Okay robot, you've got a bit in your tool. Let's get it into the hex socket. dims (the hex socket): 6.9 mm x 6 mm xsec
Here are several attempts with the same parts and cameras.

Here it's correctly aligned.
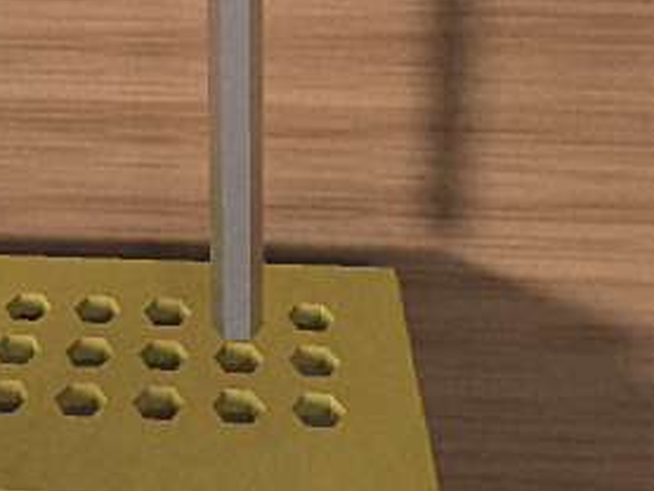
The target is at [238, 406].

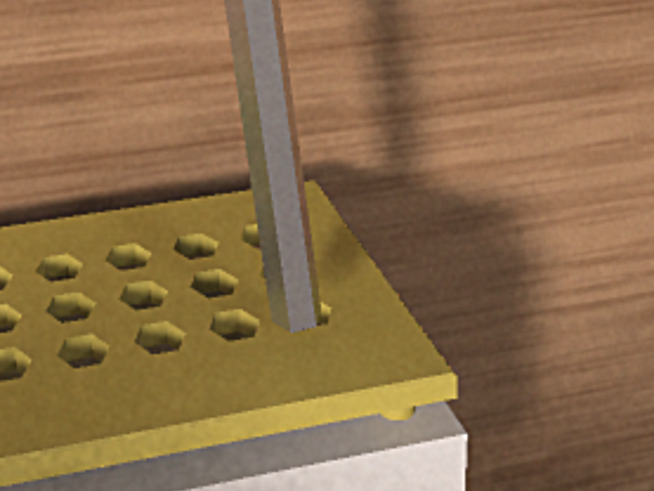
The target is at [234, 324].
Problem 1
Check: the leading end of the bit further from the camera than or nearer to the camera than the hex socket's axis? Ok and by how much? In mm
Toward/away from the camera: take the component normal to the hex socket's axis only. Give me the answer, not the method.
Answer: nearer, 4.6 mm
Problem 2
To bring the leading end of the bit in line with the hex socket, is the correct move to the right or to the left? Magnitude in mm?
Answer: left, 8.0 mm
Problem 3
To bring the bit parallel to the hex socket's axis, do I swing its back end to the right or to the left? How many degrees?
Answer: right, 7.1°
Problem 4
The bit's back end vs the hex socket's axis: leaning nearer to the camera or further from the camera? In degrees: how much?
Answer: nearer, 2.1°
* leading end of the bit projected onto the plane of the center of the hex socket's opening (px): [296, 351]

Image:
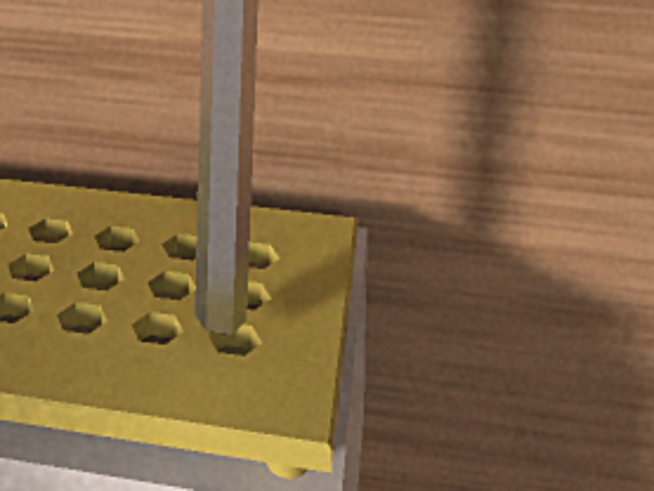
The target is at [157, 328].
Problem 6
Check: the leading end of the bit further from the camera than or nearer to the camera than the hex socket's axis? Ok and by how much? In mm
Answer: nearer, 2.2 mm
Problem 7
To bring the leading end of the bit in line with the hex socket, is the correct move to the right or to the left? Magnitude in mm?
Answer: left, 8.1 mm
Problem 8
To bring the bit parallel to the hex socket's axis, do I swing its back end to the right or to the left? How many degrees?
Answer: left, 2.0°
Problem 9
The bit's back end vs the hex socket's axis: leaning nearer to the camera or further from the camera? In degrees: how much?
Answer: nearer, 1.5°
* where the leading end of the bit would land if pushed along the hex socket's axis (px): [220, 339]

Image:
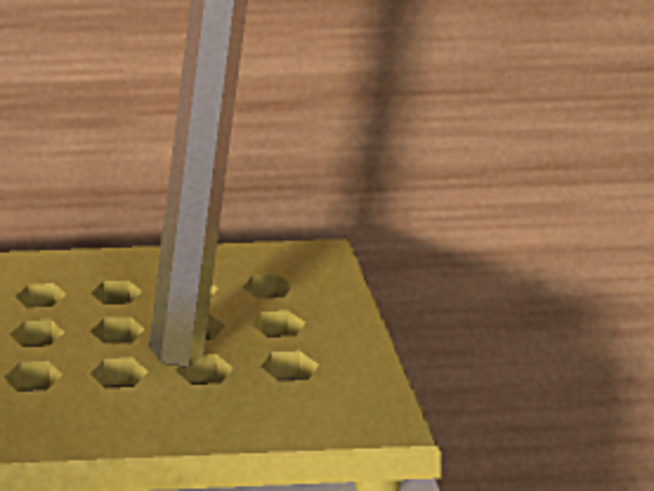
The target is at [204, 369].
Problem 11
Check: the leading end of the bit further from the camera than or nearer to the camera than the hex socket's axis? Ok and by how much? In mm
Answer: further, 2.3 mm
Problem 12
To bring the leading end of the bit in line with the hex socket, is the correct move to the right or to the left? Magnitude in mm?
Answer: right, 3.4 mm
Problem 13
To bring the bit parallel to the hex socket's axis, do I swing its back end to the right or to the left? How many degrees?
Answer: left, 8.1°
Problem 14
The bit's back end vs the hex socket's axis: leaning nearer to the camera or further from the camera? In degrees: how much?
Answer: further, 0.6°
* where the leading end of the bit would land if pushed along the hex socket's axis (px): [175, 358]

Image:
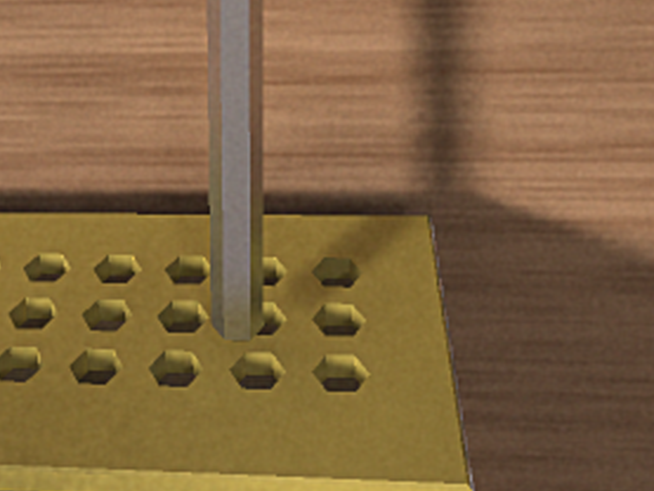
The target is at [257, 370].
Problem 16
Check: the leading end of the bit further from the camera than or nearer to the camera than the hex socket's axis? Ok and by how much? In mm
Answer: further, 3.9 mm
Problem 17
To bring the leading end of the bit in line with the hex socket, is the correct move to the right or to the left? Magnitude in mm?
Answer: right, 2.0 mm
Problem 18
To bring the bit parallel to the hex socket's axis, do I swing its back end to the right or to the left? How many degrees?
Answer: left, 3.6°
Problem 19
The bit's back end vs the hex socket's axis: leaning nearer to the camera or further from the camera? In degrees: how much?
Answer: further, 4.1°
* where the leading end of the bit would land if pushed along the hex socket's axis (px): [239, 348]
